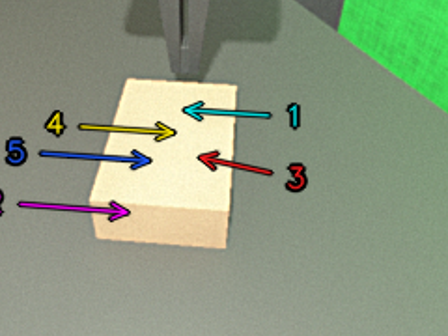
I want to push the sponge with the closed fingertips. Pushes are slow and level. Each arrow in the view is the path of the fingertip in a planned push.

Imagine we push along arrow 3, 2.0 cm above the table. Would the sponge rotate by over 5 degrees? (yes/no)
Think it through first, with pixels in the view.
The push goes from (270, 172) to (200, 157).
In the view, it goes mostly left.
The center of mass is at (171, 155). Projected to the push's height, it's at (171, 148).
The push's line passes through the center of mass.
Pushing left, through the center of mass, slides it with almost no turn.
Answer: no
